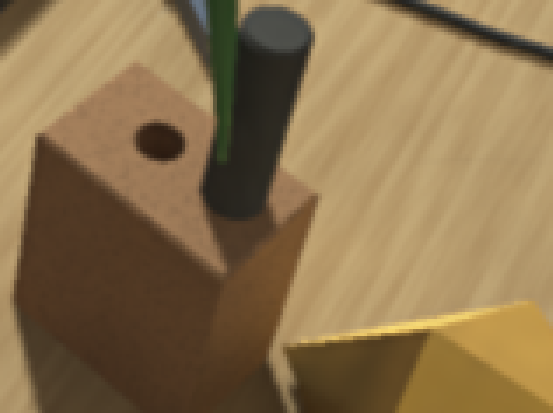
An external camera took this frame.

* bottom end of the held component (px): [222, 160]
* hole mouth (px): [160, 141]
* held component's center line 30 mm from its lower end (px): [222, 8]
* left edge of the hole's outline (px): [134, 135]
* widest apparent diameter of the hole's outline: 53 px
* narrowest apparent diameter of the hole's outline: 40 px
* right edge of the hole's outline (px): [186, 147]
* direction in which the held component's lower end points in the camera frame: [0.04, 0.84, 0.54]
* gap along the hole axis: 20.5 mm
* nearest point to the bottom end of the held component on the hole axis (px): [177, 64]
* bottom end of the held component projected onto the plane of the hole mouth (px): [202, 236]

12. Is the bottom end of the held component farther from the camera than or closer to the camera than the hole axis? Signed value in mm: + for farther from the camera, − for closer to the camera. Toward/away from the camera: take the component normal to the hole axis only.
-18.8

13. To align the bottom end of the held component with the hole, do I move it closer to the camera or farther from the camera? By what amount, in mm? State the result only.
farther, 18.8 mm

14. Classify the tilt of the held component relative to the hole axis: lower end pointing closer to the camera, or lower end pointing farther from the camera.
closer

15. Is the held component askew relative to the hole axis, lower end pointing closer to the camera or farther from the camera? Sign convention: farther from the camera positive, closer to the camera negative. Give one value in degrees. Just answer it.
-9

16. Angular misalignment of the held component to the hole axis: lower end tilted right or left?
right

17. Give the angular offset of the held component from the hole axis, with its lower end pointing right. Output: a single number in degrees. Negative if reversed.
+11
